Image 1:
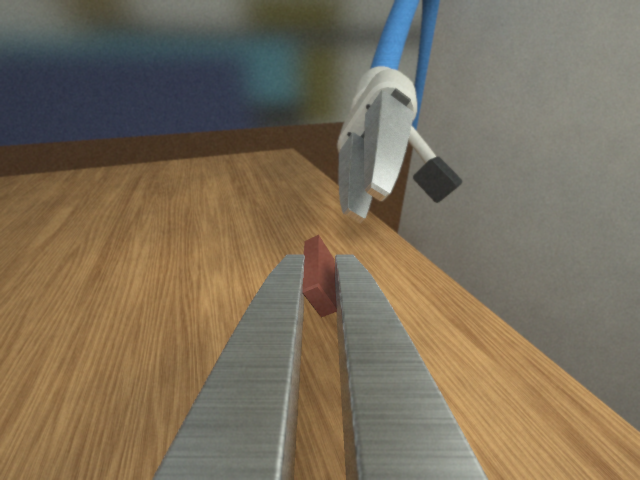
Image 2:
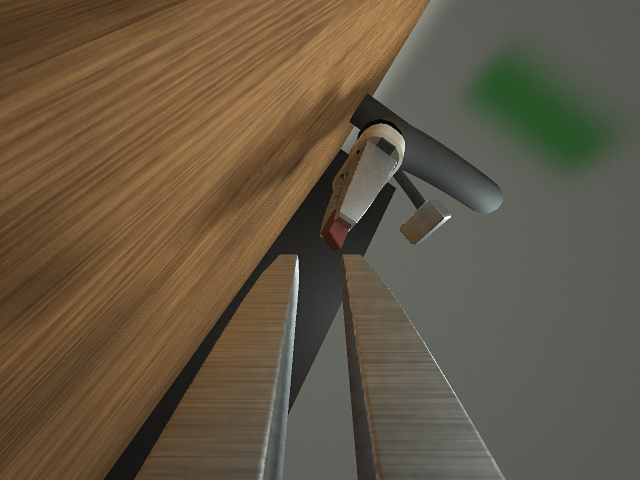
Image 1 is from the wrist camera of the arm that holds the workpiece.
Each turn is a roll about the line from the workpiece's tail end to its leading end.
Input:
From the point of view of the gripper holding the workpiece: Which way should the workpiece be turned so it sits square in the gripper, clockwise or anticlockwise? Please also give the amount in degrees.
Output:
28° clockwise
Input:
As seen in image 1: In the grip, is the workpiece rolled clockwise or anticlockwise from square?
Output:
anticlockwise
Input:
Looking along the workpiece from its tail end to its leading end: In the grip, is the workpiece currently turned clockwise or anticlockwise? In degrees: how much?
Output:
28° anticlockwise
